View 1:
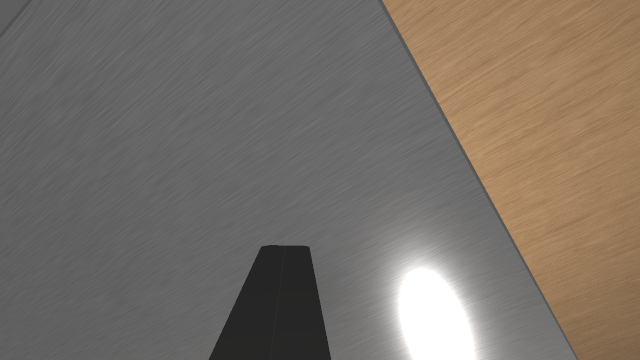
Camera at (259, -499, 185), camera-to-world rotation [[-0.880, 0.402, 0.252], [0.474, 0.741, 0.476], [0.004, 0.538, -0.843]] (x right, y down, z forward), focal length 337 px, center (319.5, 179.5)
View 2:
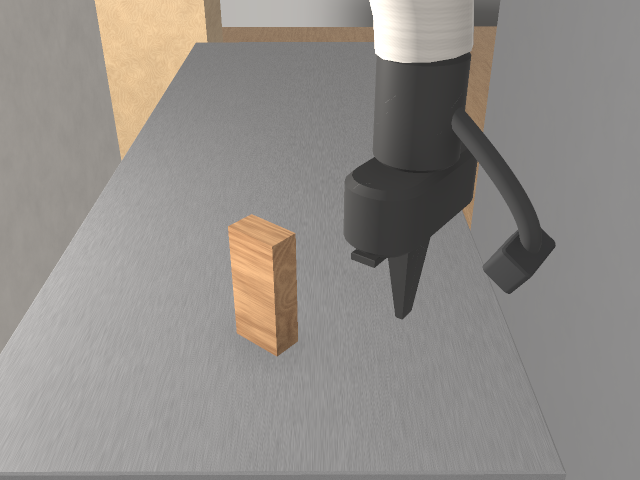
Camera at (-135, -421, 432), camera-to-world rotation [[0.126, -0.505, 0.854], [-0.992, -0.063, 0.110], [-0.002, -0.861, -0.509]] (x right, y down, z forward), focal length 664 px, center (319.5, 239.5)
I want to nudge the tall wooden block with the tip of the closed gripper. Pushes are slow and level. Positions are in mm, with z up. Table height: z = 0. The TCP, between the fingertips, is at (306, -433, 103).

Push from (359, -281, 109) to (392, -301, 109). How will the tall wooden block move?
It starts to tip over.
